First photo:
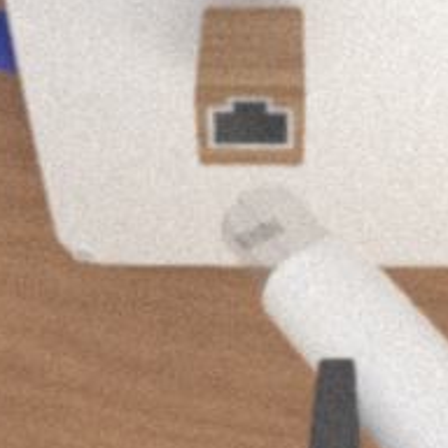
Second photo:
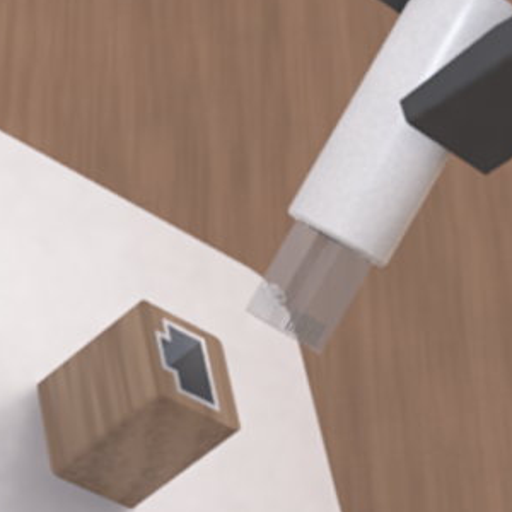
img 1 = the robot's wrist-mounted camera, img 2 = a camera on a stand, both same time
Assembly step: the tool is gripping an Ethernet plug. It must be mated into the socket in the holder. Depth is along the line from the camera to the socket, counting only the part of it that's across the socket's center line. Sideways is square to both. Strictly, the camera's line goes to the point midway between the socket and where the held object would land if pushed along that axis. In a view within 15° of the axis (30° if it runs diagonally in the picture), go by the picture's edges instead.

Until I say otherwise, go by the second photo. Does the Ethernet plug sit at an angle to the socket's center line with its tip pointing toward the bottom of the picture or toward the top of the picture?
Down
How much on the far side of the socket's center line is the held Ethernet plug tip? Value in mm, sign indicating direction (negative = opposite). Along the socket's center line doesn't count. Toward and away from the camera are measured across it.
5.0
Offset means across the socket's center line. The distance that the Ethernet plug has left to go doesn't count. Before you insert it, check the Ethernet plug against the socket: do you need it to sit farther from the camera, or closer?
Closer
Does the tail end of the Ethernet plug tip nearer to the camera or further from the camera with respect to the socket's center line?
Further
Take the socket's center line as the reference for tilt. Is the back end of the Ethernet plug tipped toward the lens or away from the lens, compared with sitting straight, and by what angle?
Away from the lens, 26°
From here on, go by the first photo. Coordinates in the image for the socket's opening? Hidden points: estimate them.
(250, 128)
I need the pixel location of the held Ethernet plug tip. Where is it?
(252, 211)
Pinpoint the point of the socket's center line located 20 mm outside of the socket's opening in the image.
(247, 218)
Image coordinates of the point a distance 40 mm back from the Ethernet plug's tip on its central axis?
(412, 392)
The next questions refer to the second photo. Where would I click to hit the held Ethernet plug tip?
(282, 332)
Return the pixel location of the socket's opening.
(190, 364)
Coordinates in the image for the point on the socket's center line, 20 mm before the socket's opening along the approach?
(290, 288)
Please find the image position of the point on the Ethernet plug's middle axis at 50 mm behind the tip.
(460, 24)
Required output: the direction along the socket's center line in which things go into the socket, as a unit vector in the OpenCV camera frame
[-0.70, 0.51, 0.51]
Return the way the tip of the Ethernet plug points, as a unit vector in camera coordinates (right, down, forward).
[-0.50, 0.86, 0.09]
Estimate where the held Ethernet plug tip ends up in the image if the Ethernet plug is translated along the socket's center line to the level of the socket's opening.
(221, 377)
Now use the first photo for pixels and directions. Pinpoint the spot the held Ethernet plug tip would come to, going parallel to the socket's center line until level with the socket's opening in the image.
(254, 157)
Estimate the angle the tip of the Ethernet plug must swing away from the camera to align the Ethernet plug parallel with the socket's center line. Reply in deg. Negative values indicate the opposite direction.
0
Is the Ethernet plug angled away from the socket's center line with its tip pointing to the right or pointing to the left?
Left
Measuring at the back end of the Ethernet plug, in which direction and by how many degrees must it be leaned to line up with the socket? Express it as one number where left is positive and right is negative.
+34°
